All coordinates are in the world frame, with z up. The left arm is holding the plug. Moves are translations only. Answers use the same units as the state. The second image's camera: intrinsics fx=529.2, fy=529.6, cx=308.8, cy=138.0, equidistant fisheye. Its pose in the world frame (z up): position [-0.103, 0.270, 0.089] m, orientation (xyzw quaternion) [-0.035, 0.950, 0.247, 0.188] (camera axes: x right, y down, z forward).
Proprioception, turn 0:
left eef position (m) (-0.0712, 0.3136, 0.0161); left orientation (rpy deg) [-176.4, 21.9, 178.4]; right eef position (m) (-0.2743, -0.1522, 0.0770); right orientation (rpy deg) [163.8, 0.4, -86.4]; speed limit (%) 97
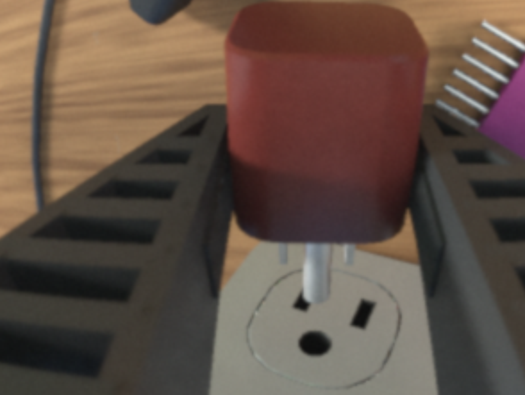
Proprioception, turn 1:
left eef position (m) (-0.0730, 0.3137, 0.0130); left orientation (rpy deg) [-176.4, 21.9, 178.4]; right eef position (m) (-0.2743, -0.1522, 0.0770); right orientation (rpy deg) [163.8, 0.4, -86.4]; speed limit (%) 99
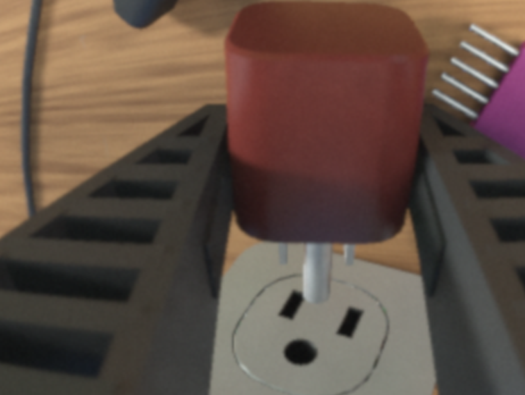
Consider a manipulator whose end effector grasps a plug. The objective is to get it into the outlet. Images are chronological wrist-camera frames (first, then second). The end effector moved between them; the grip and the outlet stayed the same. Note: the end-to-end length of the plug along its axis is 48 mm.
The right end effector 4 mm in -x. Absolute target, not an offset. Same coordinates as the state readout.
(-0.2783, -0.1522, 0.0770)

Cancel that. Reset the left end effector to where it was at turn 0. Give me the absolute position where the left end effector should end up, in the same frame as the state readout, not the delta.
(-0.0712, 0.3136, 0.0161)
